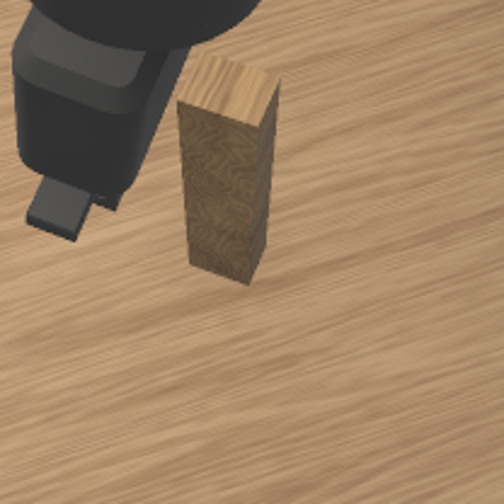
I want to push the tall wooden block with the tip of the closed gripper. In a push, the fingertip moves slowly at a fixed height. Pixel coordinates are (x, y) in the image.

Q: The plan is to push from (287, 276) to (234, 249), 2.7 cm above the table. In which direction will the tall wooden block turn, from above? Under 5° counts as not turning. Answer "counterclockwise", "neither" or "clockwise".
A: clockwise
